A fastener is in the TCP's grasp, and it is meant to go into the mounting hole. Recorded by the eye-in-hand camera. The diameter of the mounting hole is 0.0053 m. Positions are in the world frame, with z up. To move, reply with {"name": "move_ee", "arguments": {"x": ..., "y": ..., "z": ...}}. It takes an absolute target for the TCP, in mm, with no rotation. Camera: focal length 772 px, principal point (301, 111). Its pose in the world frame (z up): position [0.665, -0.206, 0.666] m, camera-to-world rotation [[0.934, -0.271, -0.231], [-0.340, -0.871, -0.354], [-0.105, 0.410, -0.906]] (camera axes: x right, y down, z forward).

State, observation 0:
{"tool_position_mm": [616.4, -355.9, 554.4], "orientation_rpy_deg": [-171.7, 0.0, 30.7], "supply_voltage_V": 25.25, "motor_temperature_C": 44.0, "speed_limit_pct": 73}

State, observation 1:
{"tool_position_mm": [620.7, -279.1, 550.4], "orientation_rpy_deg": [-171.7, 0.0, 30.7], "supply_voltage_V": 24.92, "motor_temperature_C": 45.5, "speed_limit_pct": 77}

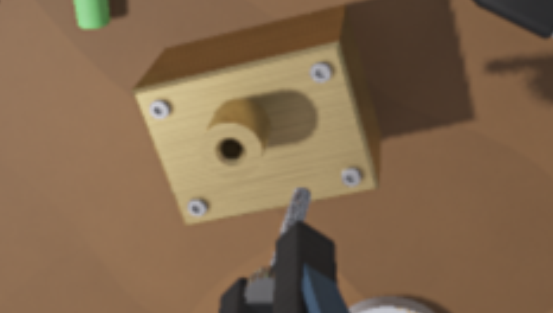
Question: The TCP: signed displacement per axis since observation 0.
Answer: [4.3, 76.8, -4.0]
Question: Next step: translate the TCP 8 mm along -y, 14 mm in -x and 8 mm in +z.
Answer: {"name": "move_ee", "arguments": {"x": 606.7, "y": -287.1, "z": 558.4}}
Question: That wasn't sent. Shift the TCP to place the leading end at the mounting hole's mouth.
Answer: {"name": "move_ee", "arguments": {"x": 607.1, "y": -268.7, "z": 542.8}}
